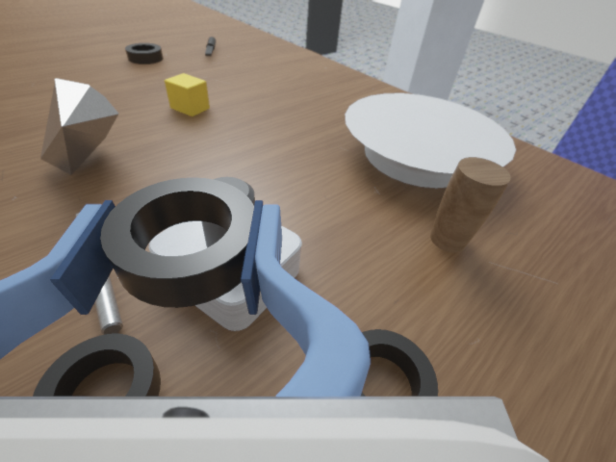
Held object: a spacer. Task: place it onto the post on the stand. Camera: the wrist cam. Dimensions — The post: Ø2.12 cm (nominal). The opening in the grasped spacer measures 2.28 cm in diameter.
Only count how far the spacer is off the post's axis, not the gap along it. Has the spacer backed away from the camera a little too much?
No

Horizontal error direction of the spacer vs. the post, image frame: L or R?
L
